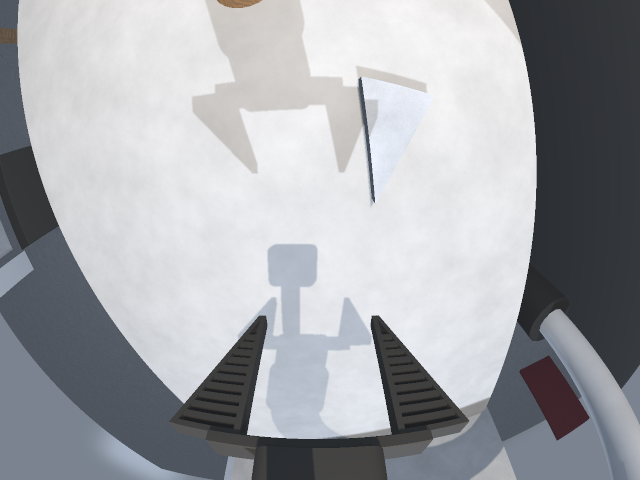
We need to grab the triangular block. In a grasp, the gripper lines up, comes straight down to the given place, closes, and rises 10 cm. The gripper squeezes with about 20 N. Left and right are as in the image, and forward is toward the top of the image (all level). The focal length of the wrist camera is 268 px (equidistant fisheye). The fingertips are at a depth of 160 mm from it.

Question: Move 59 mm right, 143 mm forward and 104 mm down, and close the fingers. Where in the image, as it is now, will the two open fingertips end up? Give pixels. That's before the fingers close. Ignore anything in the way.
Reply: [351, 88] and [426, 95]

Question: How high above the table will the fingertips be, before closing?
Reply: 7 mm

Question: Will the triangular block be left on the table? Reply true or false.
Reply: true
